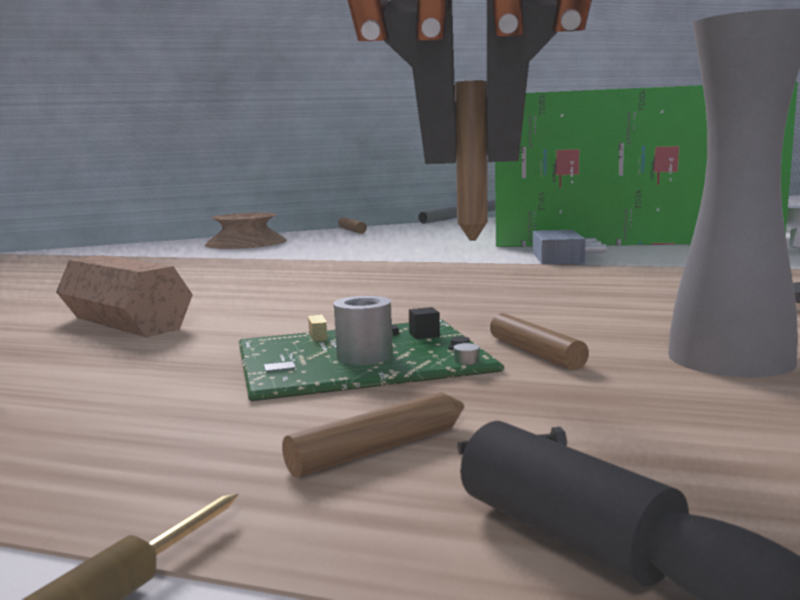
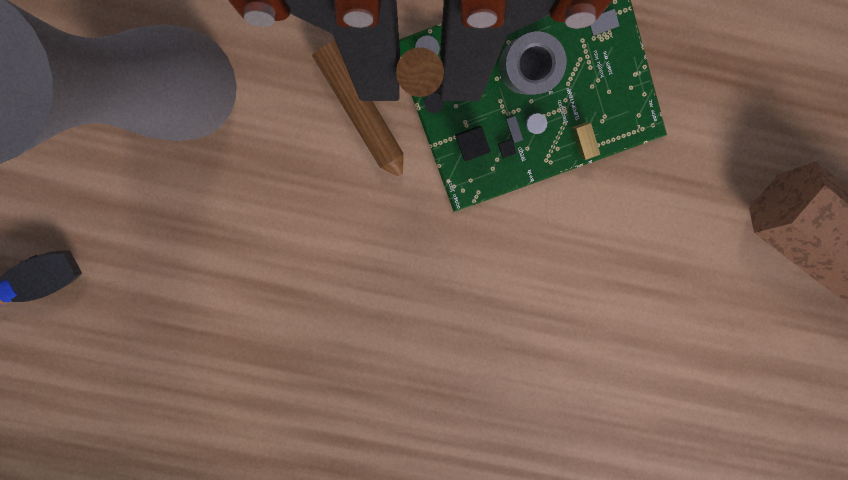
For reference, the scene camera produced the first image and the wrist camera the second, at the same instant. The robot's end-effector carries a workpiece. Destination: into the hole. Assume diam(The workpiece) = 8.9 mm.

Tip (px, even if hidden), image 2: (420, 78)
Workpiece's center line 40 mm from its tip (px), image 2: (420, 73)
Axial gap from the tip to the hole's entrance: 17.0 mm
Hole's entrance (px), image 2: (536, 63)
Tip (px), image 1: (472, 240)
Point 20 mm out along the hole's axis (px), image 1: (359, 234)

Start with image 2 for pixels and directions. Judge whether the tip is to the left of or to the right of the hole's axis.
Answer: Left
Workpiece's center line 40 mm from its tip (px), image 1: (470, 99)
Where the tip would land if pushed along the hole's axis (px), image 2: (420, 79)
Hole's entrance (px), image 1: (362, 301)
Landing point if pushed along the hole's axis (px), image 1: (473, 297)
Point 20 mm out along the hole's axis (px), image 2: (551, 59)

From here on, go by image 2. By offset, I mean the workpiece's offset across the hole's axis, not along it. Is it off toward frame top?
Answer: No

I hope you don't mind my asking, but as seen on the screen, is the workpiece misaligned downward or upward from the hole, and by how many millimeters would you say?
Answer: Downward, 4.5 mm
